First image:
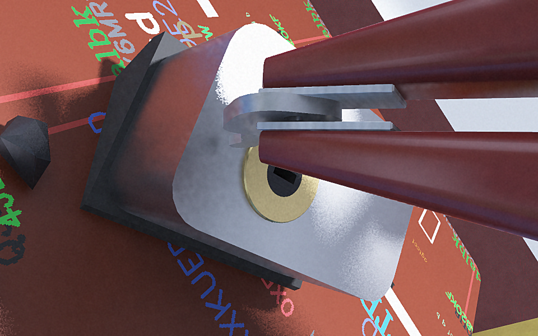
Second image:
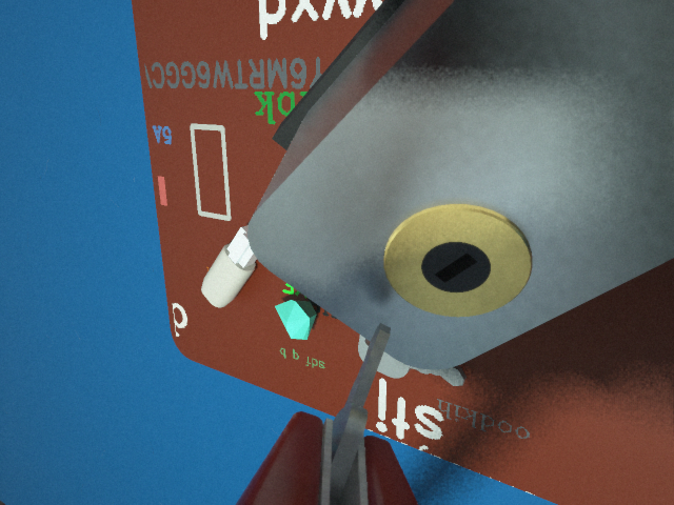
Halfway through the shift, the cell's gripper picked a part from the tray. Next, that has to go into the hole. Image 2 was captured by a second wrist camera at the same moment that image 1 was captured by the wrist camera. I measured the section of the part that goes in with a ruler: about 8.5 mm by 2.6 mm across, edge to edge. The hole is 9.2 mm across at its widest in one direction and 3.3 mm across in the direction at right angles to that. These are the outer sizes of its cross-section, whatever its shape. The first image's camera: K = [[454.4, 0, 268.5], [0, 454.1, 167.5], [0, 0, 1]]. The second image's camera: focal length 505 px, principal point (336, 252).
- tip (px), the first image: (237, 143)
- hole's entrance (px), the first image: (285, 174)
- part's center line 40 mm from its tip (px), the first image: (295, 108)
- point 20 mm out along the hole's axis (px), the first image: (331, 175)
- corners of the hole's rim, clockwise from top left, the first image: (276, 163), (296, 175), (293, 184), (272, 172)
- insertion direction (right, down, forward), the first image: [-0.62, -0.01, 0.79]
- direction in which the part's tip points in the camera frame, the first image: [-0.35, 0.12, 0.93]
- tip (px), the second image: (383, 327)
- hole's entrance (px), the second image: (455, 268)
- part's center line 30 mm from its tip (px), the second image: (336, 451)
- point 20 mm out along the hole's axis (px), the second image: (455, 339)
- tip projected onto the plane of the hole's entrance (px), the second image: (385, 315)
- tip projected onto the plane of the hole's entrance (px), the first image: (229, 143)

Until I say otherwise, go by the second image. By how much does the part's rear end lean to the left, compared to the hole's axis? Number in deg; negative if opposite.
12

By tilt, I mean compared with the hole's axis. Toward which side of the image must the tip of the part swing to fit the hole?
Left

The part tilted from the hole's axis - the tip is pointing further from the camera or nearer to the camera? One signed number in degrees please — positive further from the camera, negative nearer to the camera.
-14

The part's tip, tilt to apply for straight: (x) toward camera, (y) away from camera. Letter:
y

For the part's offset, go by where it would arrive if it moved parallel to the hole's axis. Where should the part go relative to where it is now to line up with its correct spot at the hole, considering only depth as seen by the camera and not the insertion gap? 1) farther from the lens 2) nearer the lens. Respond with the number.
2

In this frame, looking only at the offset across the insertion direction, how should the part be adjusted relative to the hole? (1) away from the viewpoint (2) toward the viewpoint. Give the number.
2

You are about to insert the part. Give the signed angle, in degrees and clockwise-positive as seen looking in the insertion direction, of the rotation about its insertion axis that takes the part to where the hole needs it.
+21°

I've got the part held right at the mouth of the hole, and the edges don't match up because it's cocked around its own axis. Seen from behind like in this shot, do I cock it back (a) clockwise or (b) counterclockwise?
a

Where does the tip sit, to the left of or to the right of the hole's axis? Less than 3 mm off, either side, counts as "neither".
left

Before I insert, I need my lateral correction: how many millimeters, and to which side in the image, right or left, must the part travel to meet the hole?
14.7 mm, right

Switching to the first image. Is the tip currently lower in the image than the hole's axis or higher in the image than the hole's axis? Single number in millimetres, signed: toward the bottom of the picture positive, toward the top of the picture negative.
-9.2
